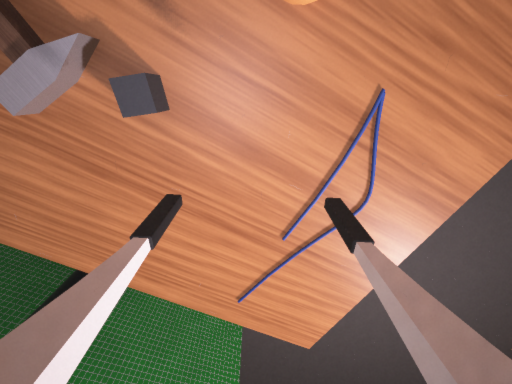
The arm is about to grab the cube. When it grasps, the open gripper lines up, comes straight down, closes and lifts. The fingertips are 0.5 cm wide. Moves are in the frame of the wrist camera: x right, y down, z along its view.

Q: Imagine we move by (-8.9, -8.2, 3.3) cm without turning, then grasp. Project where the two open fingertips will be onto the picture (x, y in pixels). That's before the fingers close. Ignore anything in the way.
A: (83, 93) and (198, 96)

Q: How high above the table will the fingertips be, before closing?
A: 1.5 cm

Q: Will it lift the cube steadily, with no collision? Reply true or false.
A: true
